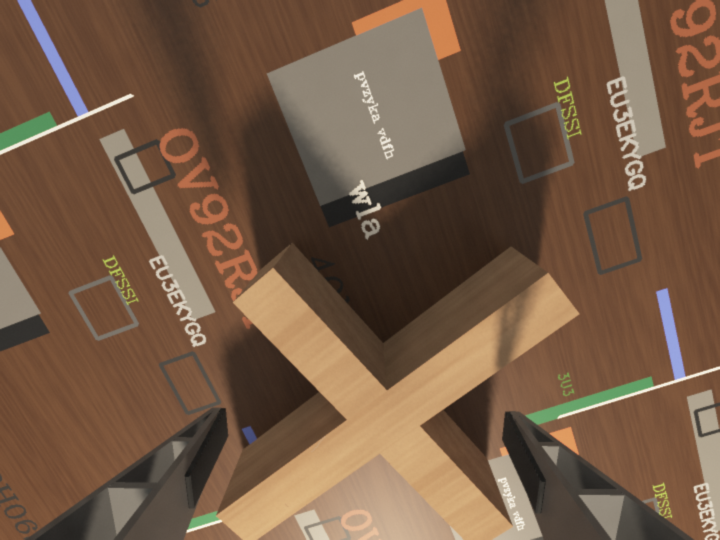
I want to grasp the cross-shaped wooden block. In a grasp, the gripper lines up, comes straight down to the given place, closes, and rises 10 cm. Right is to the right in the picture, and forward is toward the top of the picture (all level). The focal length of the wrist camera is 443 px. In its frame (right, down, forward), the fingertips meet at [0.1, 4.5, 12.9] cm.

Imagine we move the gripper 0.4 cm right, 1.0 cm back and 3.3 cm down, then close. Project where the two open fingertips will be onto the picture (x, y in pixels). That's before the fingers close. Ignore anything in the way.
[268, 390] and [486, 393]

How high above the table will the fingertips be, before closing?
1.2 cm

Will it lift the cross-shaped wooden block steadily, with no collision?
Yes.

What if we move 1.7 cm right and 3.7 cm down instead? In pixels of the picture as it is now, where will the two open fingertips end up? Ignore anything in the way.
[304, 361] and [520, 364]

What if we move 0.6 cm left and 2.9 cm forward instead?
[197, 329] and [491, 331]

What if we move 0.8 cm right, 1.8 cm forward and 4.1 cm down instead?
[279, 313] and [497, 314]

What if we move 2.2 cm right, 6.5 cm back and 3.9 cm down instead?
[320, 501] and [514, 504]
